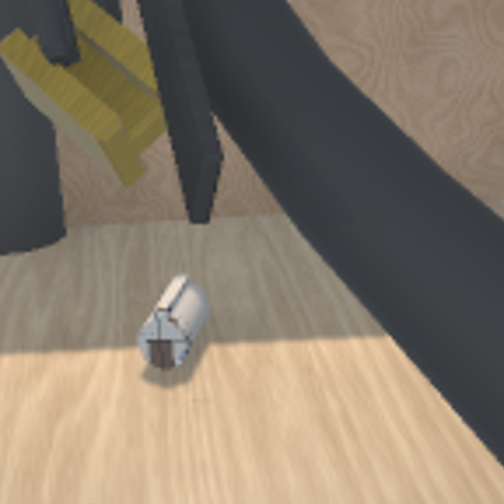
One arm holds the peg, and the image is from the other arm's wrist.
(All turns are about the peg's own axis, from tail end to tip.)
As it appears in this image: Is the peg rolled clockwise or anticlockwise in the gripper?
Clockwise
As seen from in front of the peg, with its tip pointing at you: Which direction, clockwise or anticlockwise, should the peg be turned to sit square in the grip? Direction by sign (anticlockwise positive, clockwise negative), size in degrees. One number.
16
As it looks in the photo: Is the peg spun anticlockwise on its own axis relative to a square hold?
No
